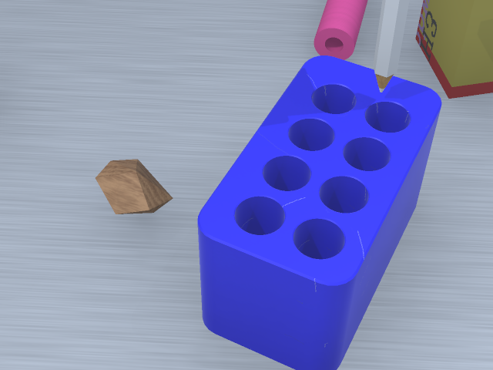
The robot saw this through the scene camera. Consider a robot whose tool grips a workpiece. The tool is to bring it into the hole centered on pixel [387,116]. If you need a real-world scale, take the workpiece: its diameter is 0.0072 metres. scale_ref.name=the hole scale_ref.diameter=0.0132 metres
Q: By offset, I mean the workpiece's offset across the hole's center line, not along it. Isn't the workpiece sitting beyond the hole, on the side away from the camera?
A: Yes

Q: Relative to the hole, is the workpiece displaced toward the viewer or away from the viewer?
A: Away from the viewer

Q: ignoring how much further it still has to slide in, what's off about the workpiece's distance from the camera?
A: it's too far

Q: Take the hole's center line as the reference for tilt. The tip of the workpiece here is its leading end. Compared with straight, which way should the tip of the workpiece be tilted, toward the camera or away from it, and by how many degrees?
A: Toward the camera, 3.3°

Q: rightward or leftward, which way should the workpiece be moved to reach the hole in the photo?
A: rightward

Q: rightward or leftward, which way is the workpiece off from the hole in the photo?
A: leftward

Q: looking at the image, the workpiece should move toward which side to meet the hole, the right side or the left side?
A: the right side
